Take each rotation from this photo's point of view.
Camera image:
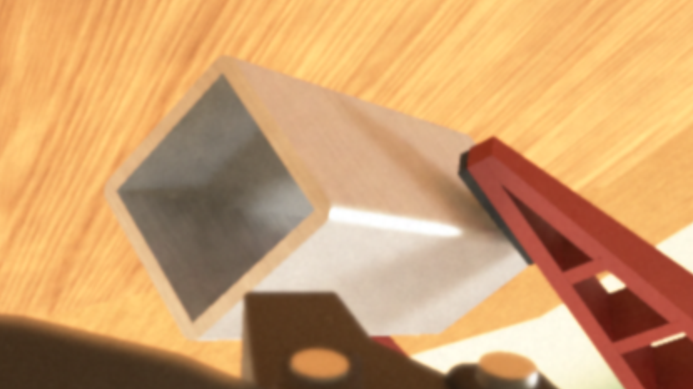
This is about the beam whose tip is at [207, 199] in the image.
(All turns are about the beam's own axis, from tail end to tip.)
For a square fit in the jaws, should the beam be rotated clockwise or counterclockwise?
clockwise
